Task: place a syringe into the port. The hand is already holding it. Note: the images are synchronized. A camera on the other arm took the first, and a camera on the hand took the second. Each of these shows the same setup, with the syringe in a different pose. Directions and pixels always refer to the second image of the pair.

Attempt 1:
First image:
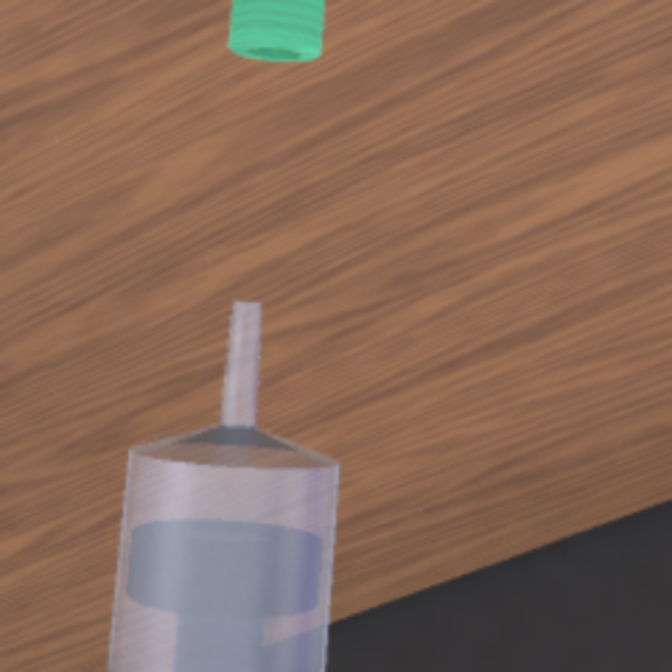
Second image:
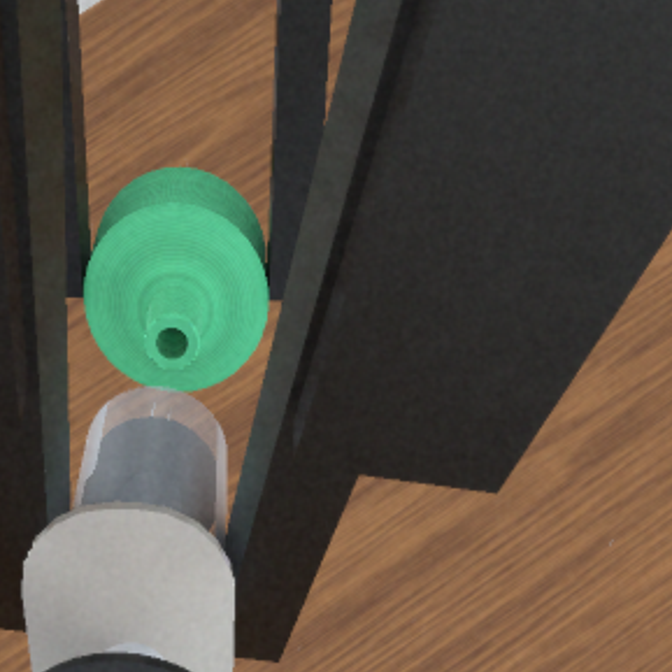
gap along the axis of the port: 27 mm

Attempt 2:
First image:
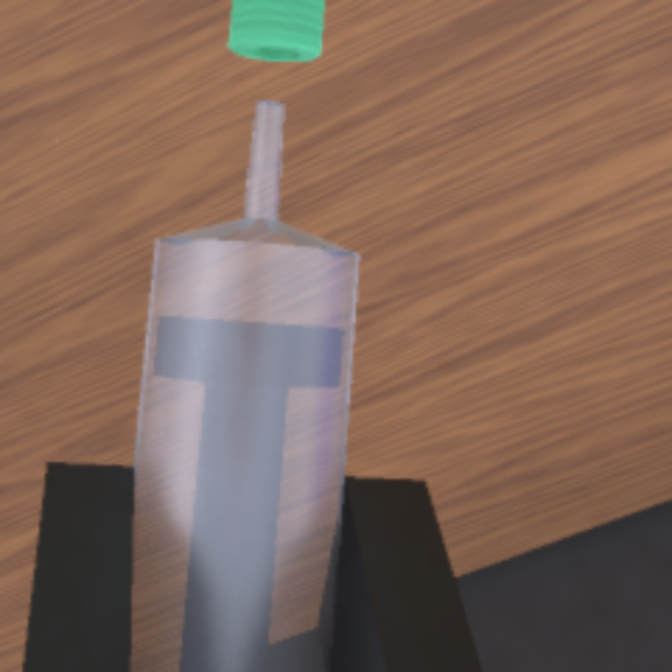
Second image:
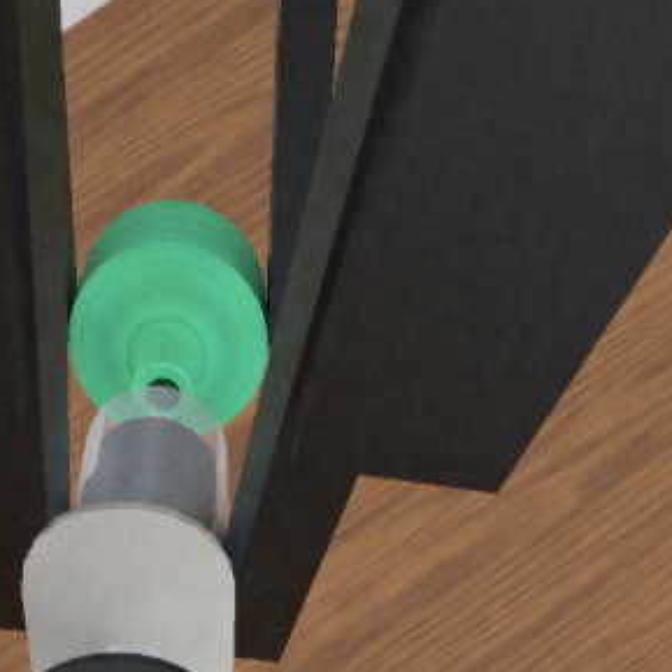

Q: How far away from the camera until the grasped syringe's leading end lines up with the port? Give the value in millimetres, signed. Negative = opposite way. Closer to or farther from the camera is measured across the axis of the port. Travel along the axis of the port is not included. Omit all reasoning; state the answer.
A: 0
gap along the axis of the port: 6 mm

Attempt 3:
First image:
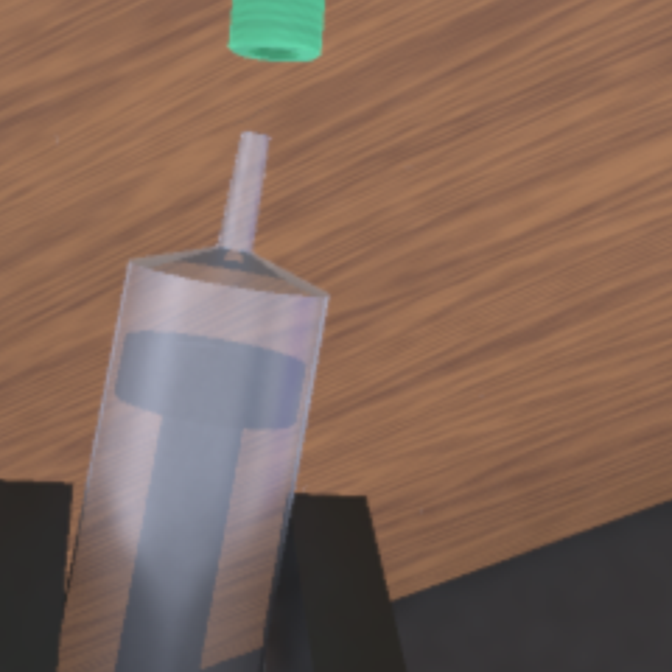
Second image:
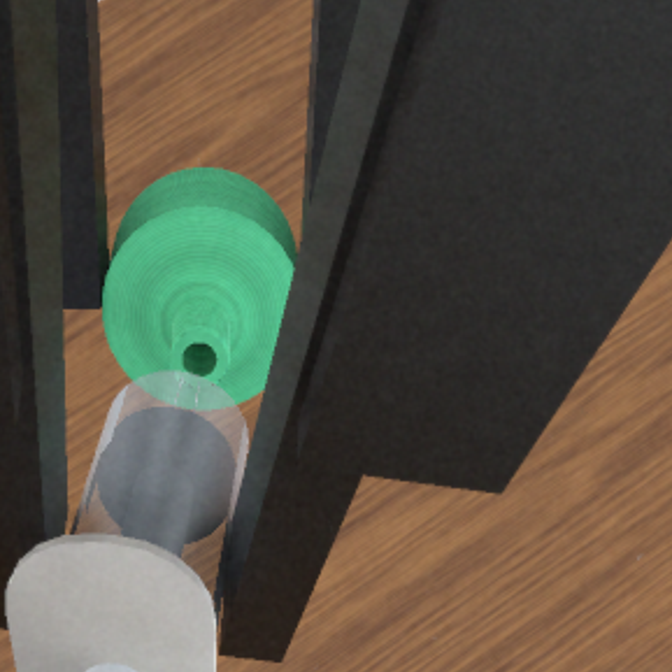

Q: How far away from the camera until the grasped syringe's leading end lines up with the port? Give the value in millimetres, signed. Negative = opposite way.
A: 0
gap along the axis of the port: 9 mm

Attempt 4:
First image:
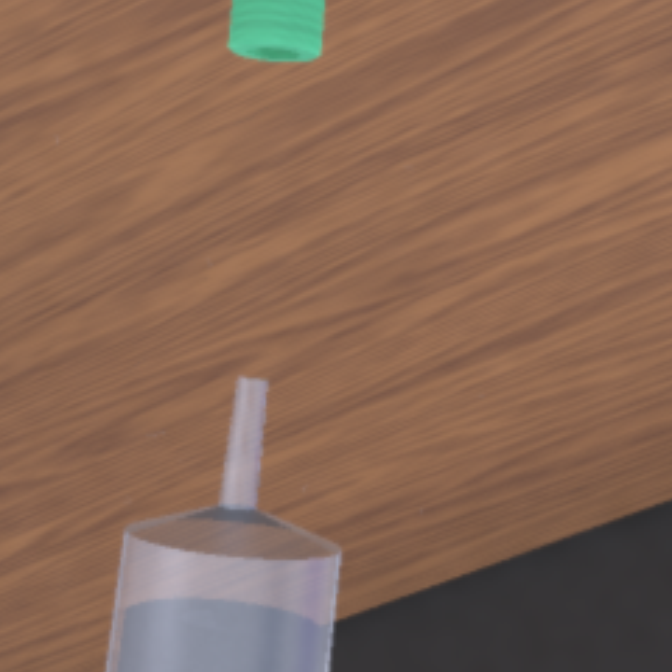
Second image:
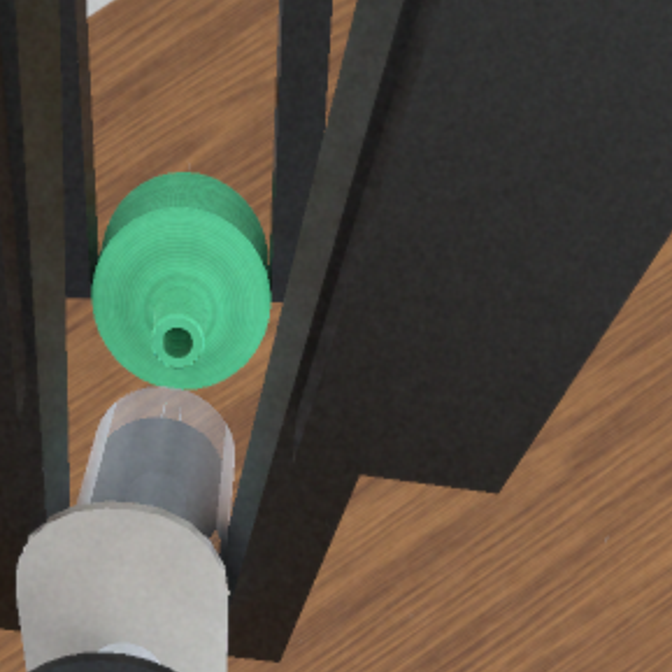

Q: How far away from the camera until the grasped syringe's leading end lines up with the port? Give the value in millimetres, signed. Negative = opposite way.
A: 3
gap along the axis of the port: 35 mm

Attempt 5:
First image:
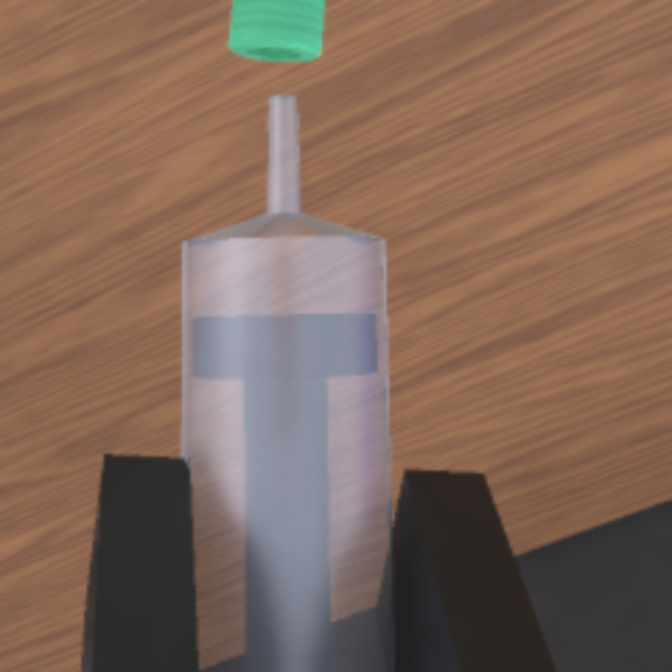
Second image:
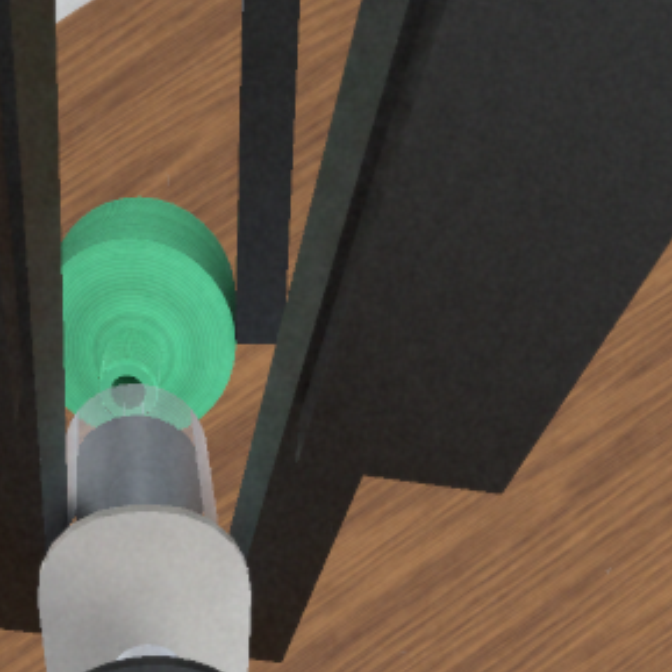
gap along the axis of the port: 5 mm
